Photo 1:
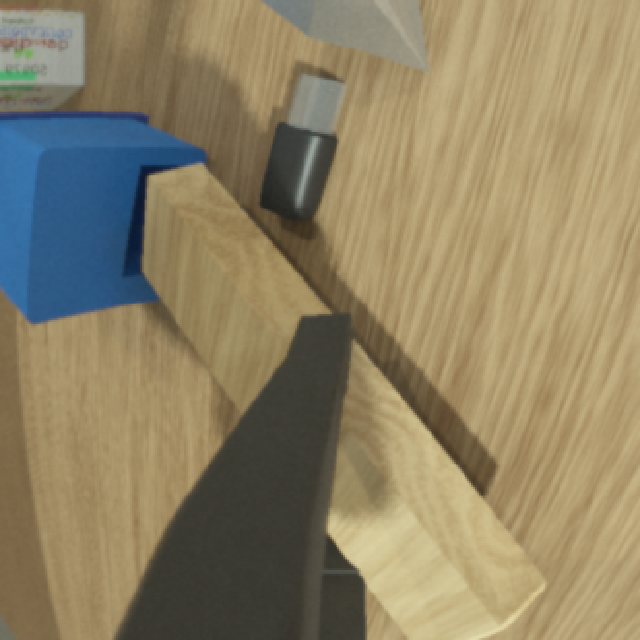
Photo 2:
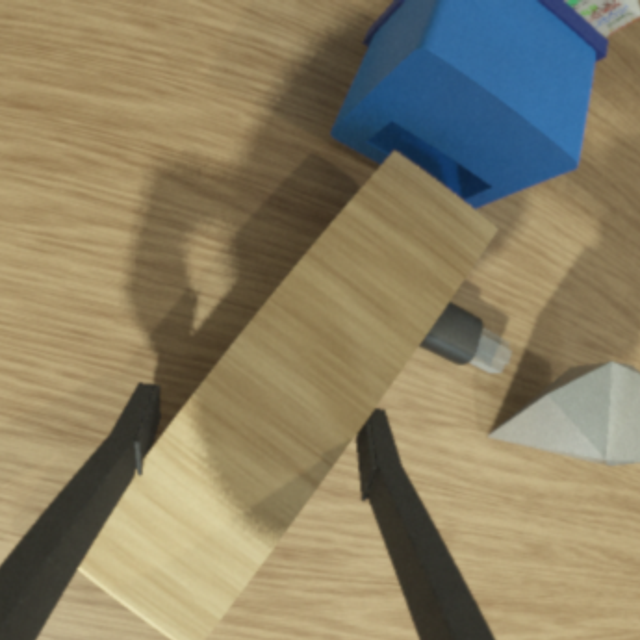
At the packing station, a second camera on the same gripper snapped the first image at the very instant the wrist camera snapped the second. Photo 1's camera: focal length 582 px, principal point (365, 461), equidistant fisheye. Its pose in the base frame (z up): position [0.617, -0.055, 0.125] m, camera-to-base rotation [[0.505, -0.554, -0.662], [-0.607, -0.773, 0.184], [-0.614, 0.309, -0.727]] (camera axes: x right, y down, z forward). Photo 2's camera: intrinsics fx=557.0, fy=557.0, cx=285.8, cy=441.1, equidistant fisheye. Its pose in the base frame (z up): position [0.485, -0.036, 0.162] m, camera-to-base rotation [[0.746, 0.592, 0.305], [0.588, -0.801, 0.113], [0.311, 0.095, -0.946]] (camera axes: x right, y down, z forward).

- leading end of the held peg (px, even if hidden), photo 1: (167, 216)
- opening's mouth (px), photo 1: (152, 221)
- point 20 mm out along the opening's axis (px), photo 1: (185, 242)
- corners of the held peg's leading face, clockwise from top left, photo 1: (150, 175), (195, 164), (182, 251), (144, 264)
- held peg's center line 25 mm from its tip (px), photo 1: (206, 268)
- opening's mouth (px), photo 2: (429, 163)
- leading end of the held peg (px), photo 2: (439, 199)
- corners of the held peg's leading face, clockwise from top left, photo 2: (398, 152), (495, 225), (476, 243), (386, 176)
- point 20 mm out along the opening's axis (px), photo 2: (412, 214)
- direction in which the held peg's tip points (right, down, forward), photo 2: [0.59, -0.80, 0.12]
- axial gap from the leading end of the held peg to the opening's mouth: 12 mm
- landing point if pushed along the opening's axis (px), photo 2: (448, 169)
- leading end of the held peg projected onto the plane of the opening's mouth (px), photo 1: (148, 205)
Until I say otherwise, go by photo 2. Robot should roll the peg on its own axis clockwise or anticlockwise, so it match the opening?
clockwise
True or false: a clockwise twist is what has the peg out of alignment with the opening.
False
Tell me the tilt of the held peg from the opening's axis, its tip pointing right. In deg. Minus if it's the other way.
15
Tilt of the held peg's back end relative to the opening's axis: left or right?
left
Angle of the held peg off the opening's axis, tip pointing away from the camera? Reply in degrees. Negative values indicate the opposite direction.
7
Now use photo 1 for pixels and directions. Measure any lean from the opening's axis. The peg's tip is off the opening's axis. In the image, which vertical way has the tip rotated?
Up
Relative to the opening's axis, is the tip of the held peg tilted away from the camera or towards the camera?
towards
